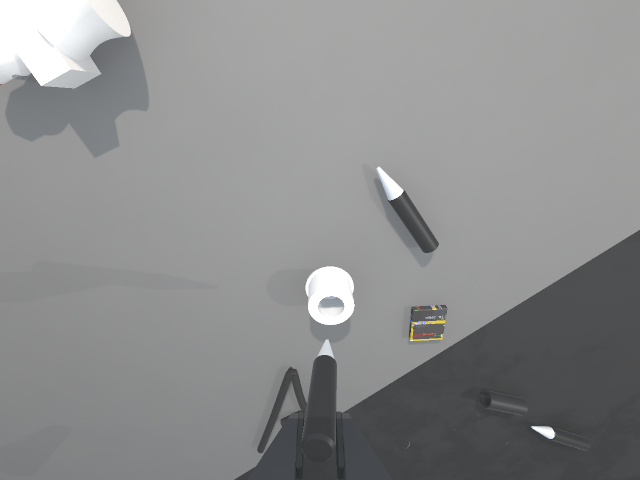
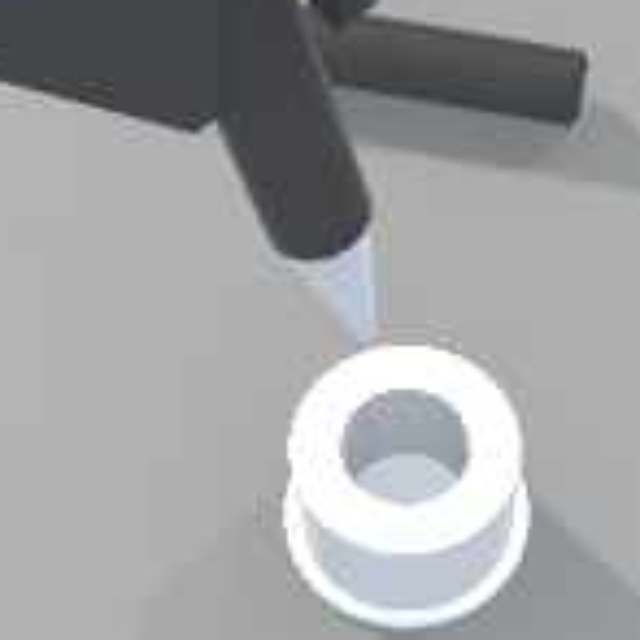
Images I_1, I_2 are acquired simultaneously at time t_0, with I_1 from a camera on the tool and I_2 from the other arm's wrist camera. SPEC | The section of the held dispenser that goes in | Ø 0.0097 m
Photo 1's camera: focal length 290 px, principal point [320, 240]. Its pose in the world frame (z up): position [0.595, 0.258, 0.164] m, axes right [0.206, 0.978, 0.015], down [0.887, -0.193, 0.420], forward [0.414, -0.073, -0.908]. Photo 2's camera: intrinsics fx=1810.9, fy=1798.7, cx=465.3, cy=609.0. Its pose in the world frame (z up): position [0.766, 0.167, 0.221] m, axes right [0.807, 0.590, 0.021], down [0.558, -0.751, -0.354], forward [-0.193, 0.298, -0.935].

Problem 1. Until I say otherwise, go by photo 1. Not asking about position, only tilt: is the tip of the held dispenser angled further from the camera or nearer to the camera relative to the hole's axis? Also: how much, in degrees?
13° further
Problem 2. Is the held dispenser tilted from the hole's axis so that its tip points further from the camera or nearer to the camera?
further
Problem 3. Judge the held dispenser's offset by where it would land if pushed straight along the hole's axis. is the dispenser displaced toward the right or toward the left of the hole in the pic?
toward the left
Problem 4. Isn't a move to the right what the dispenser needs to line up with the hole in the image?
Yes
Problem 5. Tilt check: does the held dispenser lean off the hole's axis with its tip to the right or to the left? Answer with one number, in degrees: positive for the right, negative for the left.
4
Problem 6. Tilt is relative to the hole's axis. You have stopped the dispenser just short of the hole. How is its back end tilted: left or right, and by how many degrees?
Left, 4°
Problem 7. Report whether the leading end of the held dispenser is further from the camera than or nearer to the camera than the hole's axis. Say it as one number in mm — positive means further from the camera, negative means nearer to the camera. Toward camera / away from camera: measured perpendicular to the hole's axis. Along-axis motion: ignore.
-2
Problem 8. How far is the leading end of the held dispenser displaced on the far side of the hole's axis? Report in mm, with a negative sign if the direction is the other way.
-2
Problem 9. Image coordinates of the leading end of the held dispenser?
[327, 341]
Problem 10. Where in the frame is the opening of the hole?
[331, 307]
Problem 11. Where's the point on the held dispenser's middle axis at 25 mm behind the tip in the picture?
[324, 373]
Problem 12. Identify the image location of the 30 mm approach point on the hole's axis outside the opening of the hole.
[334, 343]
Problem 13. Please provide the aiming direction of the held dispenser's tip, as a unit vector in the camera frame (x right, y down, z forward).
[0.07, -0.21, 0.97]
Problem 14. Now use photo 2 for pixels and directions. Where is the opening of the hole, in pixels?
[405, 446]
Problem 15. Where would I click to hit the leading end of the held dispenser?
[366, 334]
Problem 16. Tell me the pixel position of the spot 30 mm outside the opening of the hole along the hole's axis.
[402, 323]
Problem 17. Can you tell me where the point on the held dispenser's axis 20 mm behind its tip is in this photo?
[318, 215]
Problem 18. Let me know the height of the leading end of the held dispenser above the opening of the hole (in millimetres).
30
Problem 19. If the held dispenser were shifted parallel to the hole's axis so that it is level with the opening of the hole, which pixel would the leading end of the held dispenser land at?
[374, 454]
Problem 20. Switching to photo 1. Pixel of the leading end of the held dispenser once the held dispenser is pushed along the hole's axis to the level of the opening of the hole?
[325, 304]
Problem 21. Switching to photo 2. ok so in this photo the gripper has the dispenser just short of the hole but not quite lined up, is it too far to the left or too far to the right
too far to the left
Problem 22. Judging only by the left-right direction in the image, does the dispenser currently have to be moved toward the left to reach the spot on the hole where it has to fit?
No
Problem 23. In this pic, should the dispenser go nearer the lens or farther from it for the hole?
Farther
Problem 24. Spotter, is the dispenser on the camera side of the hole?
Yes
